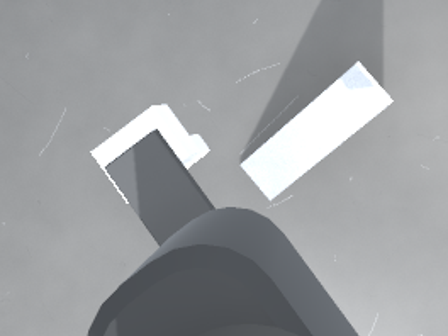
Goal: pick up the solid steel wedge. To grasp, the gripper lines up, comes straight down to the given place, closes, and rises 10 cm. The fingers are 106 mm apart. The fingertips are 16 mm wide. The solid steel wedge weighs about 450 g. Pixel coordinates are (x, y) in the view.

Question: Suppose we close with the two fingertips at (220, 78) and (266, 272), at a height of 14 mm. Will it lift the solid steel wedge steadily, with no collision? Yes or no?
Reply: No
